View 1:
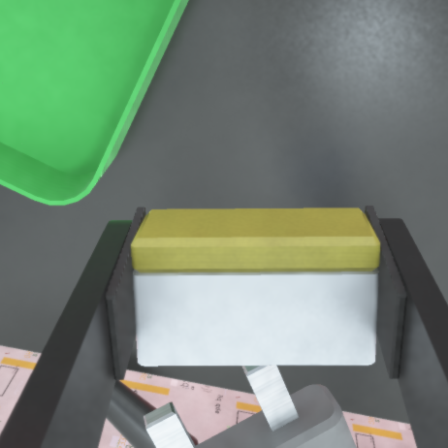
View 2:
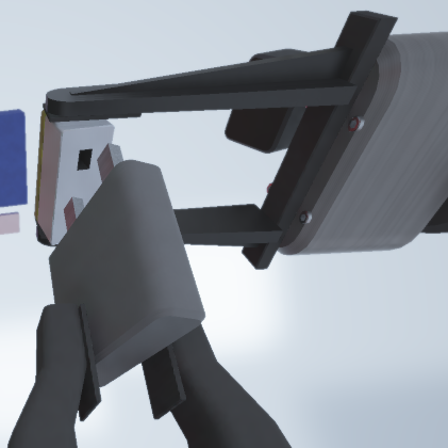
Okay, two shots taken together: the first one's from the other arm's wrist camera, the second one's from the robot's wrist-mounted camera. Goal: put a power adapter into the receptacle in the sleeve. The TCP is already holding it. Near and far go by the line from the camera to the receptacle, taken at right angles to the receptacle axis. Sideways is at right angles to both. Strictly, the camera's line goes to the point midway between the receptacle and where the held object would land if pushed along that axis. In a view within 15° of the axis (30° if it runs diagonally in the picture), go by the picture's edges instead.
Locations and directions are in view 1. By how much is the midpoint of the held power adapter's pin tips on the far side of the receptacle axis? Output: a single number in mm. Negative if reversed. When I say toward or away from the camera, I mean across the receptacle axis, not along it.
3.2
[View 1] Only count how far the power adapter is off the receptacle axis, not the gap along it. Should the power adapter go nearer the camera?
Yes
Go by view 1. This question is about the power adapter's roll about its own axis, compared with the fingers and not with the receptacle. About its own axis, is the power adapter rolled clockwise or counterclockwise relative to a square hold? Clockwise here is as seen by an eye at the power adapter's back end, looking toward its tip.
clockwise
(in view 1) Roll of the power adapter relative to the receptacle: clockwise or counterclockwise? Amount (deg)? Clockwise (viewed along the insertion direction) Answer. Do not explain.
clockwise, 17°
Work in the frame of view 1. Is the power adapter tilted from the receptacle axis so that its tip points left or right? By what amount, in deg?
left, 20°
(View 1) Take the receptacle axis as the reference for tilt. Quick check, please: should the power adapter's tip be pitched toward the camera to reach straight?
No
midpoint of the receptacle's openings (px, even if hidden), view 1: (256, 340)
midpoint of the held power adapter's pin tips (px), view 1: (208, 387)
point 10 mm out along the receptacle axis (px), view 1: (256, 386)
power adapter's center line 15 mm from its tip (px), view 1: (234, 439)
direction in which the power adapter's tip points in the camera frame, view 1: [-0.34, -0.86, -0.38]
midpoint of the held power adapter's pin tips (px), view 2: (89, 179)
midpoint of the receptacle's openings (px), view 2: (80, 190)
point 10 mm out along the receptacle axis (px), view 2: (90, 203)
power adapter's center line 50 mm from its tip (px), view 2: (116, 312)
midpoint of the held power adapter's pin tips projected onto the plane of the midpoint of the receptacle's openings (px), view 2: (76, 164)
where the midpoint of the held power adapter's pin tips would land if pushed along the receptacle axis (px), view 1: (206, 333)
